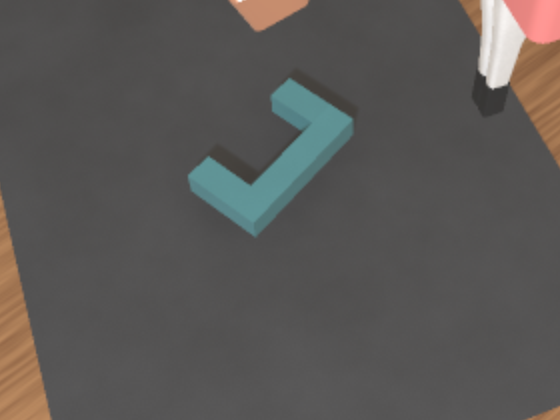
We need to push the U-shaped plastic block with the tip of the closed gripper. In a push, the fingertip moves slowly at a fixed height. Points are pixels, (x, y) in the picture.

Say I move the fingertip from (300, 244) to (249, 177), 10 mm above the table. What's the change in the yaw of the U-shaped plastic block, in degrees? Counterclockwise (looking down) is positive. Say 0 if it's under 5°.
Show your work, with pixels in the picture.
In the picture, it goes mostly up.
The center of mass is at (280, 159).
The push's line passes left of the center of mass.
Pushing up, left of the center of mass, turns it clockwise.
Answer: -29
